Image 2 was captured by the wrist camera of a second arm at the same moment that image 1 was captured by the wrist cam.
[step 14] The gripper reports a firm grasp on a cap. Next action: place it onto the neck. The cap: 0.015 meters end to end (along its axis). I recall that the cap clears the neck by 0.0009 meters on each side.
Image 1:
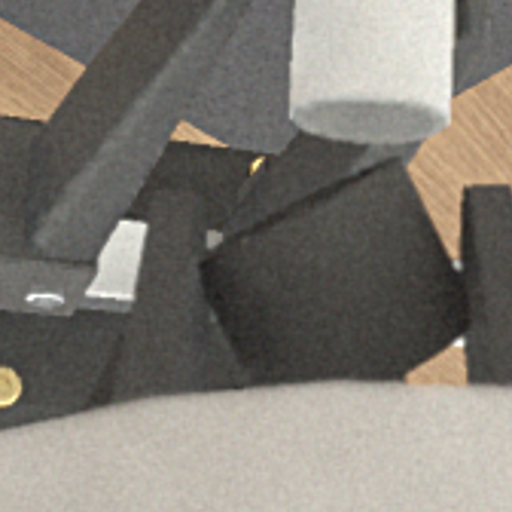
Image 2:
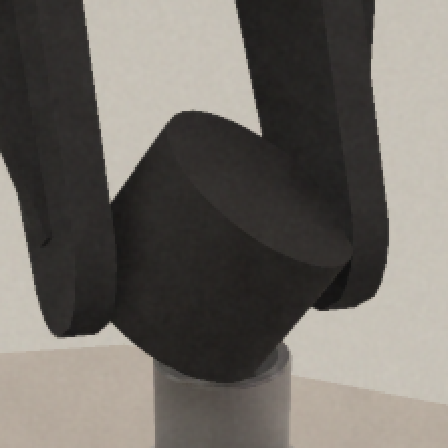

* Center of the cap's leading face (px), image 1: (294, 209)
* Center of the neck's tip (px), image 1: (369, 121)
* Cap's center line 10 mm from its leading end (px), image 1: (349, 317)
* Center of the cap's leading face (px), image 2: (170, 306)
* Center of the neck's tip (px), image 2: (222, 354)
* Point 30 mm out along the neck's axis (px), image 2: (222, 43)
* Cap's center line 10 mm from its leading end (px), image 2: (232, 226)
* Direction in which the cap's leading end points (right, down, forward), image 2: [-0.56, 0.67, 0.49]
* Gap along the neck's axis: 7.1 mm
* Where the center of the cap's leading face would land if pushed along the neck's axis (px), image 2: (171, 374)
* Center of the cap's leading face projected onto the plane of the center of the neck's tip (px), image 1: (298, 125)

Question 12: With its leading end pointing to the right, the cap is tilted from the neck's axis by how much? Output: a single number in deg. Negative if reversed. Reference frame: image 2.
-34

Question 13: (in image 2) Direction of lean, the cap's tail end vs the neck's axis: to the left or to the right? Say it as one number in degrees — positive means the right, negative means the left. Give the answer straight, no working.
34

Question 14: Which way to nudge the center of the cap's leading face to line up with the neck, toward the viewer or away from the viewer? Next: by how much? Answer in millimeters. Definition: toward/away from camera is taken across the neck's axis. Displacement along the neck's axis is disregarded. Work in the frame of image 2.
3.9 mm away

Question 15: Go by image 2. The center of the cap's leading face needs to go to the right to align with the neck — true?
Yes

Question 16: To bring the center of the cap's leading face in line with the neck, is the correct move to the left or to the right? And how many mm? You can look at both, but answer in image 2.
4.8 mm right

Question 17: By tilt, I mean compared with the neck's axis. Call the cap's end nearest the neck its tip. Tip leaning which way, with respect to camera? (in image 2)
Away from the camera.

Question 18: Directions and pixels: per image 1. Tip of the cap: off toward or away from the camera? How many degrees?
Toward, 18°

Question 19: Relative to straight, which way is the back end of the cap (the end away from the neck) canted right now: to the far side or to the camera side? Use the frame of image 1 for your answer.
Far side
